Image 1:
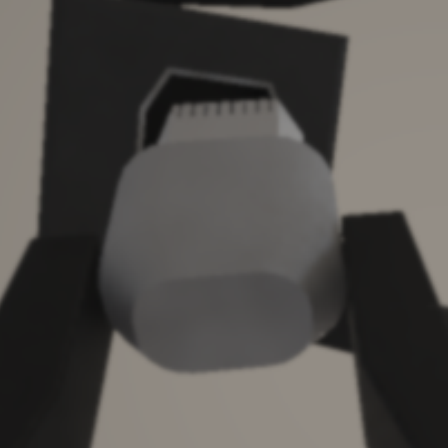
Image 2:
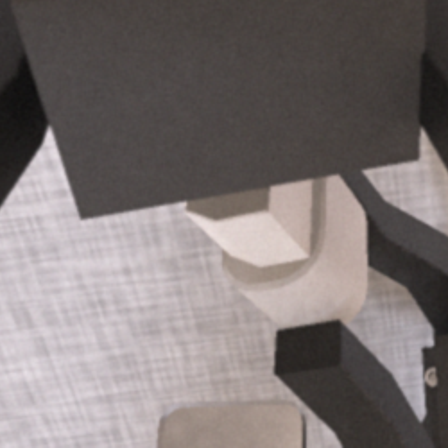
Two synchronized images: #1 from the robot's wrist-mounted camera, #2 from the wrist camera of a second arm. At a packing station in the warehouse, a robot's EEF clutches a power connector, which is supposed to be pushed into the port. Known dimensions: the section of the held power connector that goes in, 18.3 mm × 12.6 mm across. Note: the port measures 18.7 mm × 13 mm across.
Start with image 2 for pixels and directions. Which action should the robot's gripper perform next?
Swing the power connector's rear end 22° to the left and 7° nearer to the camera, pivoting on its leading end. Turn it 14° clockwise, as seen from its rear end. Move the power connector 1.3 mm to the left and 1.1 mm further from the camera. Then slide it straight in.
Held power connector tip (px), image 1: [232, 147]
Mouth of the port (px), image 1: [215, 129]
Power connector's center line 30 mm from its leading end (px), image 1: [226, 276]
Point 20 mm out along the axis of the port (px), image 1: [237, 143]
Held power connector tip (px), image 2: [230, 161]
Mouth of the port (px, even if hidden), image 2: [211, 106]
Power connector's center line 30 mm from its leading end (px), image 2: [314, 254]
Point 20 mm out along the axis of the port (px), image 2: [228, 209]
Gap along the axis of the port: 9.5 mm
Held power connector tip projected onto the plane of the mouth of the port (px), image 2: [222, 109]
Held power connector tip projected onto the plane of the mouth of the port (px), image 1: [221, 140]
